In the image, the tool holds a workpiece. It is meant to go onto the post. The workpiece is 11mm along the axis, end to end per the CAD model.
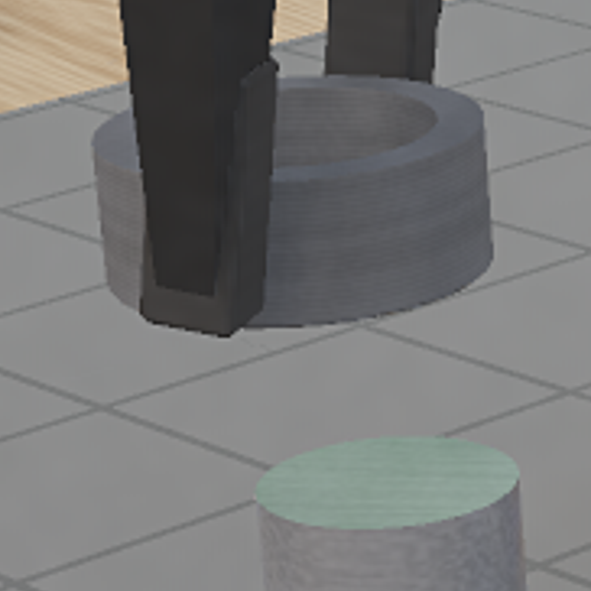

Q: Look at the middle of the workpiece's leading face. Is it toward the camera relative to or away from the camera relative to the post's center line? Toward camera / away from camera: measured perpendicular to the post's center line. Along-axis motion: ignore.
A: Away
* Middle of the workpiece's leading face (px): (301, 268)
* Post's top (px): (387, 481)
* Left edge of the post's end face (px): (255, 492)
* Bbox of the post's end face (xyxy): [256, 436, 518, 529]
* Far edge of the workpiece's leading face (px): (298, 214)
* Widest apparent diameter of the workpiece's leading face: 386 px
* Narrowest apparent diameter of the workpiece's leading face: 114 px
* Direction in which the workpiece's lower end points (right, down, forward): [0.02, 0.93, 0.37]
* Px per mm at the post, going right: 13.3
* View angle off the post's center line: 70°
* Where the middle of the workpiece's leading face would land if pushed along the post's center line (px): (320, 476)
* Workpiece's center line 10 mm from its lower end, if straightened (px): (290, 139)
